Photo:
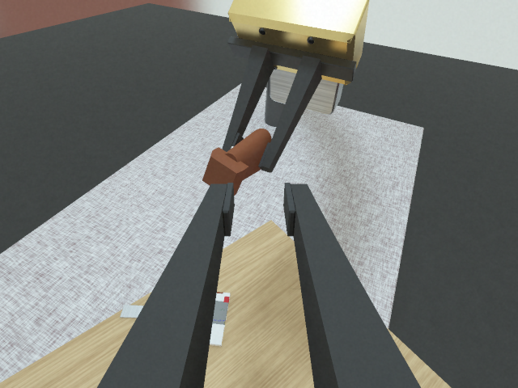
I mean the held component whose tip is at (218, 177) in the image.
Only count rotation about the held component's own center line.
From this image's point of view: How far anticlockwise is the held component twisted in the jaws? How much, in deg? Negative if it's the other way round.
-15
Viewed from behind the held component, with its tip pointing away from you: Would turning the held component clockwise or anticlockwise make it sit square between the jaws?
clockwise
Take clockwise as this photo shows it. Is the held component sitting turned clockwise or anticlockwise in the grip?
clockwise
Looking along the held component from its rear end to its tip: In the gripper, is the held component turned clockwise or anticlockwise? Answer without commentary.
anticlockwise
